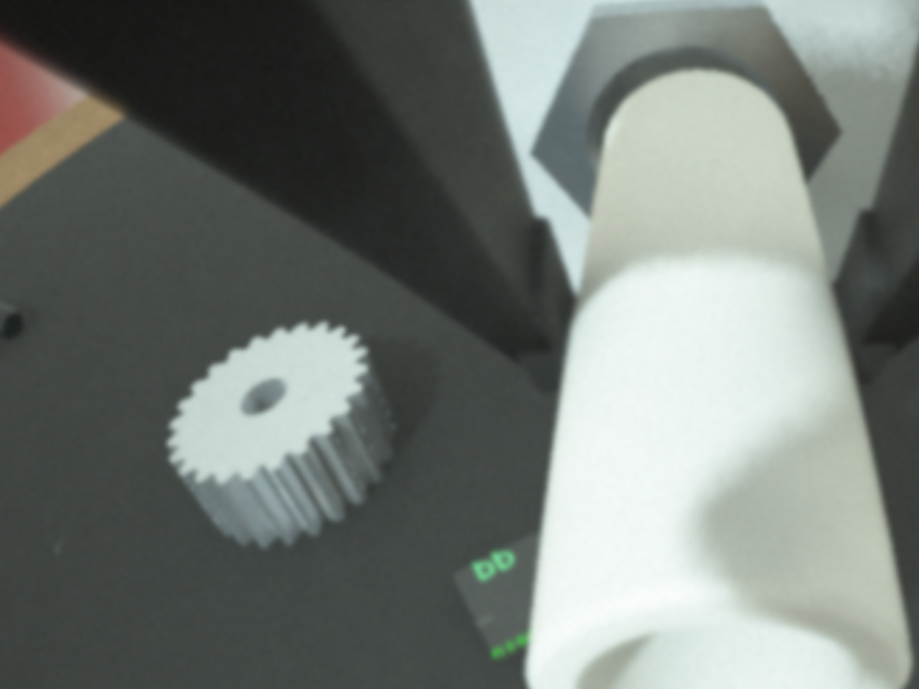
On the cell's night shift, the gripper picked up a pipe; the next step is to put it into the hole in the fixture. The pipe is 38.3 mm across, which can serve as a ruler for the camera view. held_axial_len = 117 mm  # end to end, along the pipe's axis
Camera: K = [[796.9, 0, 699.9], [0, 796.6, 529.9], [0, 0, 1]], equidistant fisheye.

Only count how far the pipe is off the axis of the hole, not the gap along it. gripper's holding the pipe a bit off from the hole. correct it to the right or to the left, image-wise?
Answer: to the left

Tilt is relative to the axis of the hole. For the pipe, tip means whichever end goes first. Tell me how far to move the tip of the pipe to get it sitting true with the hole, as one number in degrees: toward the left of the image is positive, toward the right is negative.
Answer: 2°

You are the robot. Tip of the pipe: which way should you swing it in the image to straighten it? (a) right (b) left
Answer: b
